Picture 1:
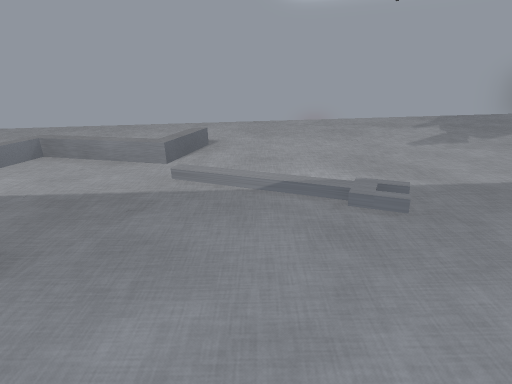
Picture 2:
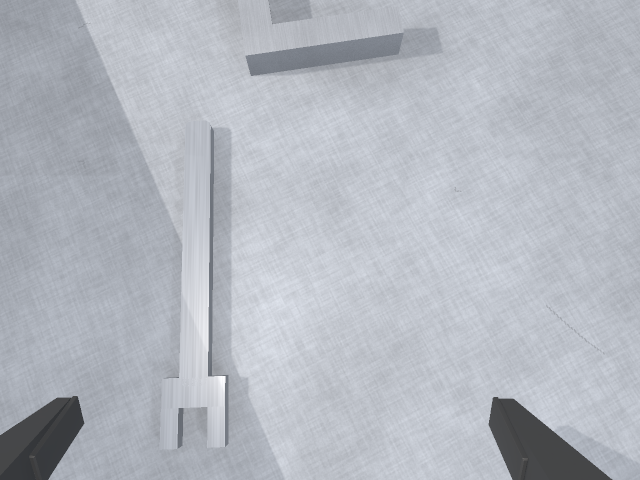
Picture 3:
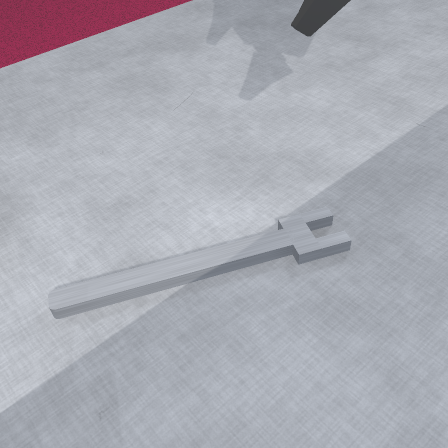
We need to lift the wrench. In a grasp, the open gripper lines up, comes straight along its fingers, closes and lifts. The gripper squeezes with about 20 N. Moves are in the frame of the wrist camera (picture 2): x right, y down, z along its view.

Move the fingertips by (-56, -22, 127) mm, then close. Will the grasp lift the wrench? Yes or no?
Yes

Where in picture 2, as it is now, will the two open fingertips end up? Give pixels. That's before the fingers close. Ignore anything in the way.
(96, 277) and (290, 277)

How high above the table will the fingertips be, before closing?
8 mm

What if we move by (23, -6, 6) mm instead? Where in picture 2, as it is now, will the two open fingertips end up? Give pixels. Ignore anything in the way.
(183, 376) and (571, 377)

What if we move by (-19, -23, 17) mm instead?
(44, 305) and (400, 305)

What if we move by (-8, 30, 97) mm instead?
(172, 398) and (394, 399)
